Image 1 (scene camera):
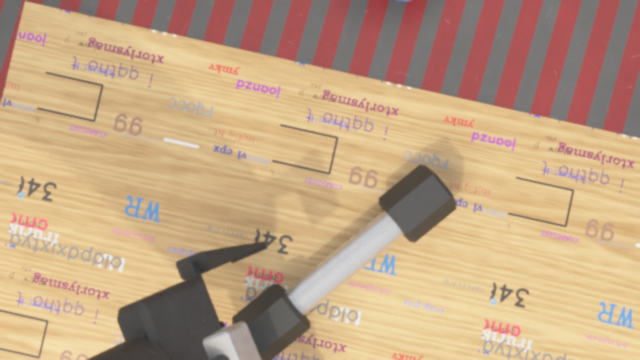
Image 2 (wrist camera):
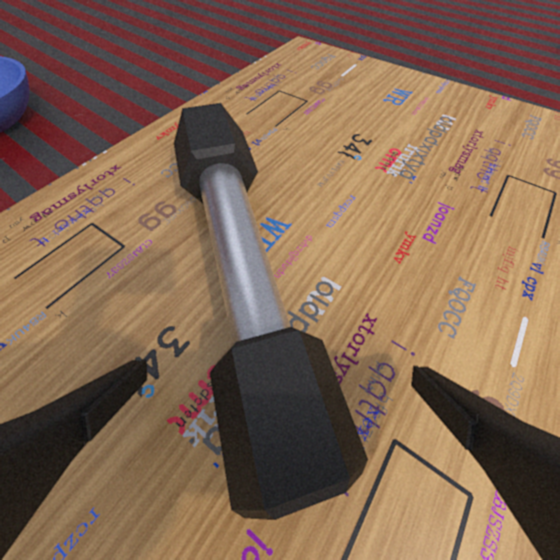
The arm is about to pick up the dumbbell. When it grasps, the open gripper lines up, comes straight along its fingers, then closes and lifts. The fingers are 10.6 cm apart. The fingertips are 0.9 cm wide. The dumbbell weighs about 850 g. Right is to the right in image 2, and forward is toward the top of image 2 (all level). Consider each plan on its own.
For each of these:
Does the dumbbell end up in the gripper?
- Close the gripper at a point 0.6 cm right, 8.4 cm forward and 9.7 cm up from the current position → No.
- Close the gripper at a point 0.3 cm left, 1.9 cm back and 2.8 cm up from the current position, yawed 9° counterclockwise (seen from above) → No.
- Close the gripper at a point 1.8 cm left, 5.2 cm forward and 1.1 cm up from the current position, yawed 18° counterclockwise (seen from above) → Yes.
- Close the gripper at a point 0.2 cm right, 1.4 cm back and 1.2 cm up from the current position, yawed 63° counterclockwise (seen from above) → No.
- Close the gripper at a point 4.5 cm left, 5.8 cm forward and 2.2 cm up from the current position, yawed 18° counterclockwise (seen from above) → No.
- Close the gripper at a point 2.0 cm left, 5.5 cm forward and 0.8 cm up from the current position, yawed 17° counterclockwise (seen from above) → Yes.
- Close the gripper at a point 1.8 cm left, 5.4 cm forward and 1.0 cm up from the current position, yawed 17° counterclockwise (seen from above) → Yes.
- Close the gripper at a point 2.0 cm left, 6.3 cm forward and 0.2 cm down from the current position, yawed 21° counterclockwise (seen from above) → Yes.
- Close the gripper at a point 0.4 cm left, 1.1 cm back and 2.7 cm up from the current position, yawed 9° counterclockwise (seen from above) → No.
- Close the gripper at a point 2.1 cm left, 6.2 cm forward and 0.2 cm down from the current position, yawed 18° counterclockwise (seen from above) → Yes.
